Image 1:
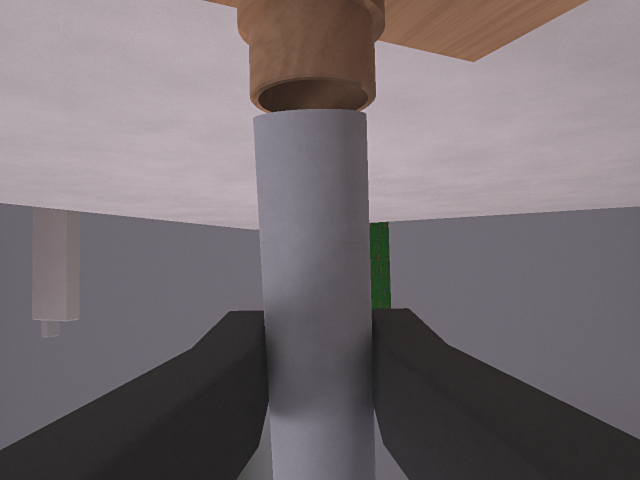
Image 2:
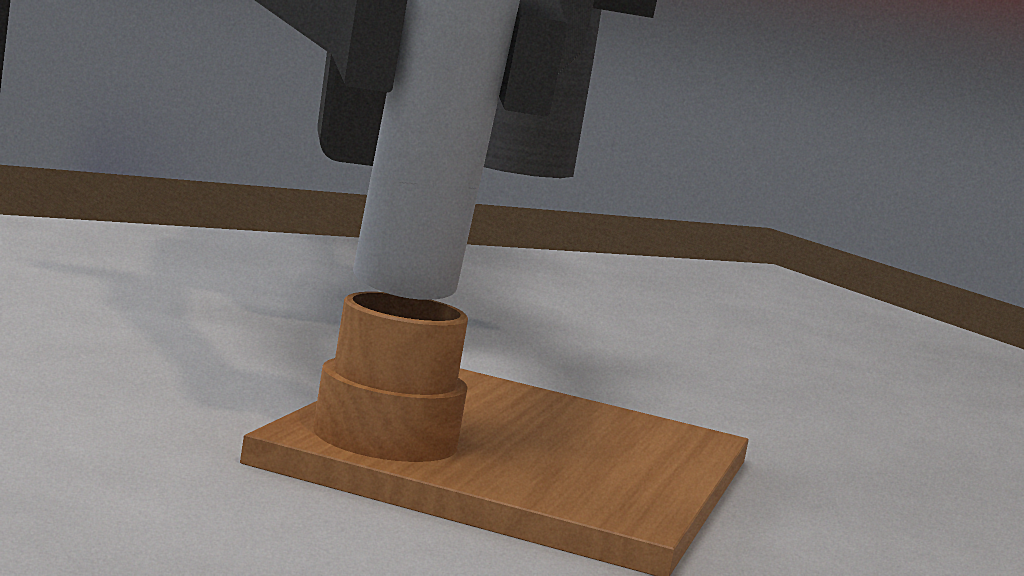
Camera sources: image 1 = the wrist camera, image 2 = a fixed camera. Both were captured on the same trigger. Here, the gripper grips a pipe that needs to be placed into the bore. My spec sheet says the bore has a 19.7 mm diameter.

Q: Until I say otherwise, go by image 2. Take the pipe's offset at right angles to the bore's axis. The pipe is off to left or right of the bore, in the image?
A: Left

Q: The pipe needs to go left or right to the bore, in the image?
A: Right

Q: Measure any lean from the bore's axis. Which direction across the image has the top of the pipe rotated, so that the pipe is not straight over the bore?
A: Right

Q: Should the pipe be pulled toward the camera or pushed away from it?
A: pulled

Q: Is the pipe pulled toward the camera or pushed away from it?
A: pushed

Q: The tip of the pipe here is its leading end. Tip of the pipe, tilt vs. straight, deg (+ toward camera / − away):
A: -10°

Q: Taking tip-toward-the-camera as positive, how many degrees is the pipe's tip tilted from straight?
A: -10 degrees

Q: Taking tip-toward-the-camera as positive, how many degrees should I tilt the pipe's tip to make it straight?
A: 10 degrees
